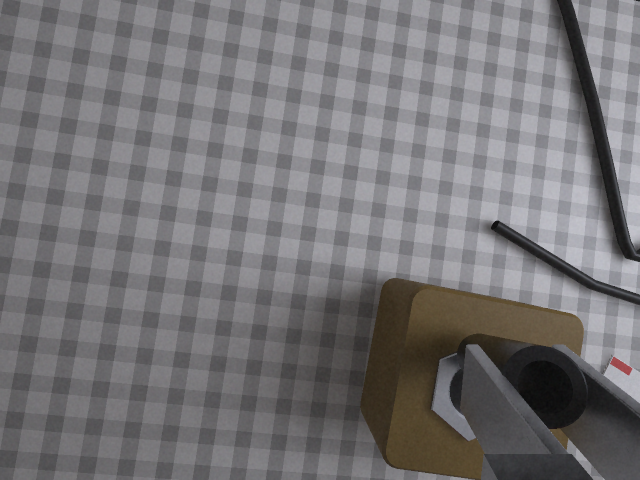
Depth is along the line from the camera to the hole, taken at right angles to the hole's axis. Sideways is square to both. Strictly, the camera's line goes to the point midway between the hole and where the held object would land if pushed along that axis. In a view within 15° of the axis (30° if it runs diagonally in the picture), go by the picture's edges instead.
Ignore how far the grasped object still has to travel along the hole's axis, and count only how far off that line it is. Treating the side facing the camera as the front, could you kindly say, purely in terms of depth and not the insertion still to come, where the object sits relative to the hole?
In front of it

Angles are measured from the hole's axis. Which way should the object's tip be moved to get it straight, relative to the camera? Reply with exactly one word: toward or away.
toward

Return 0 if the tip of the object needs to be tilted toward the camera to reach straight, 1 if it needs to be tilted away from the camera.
0

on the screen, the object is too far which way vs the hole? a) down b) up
b

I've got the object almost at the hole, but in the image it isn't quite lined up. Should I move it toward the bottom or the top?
bottom
